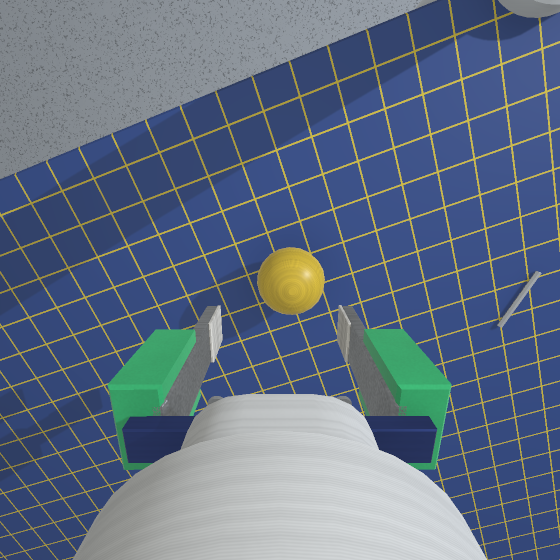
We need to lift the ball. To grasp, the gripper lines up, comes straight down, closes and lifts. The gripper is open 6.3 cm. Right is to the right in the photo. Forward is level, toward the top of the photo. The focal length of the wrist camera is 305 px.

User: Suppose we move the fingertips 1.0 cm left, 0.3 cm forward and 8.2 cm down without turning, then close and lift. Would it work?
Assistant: No

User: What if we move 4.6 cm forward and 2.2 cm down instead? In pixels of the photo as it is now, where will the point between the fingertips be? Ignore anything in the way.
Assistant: (279, 231)

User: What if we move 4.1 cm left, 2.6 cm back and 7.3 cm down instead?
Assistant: (227, 314)
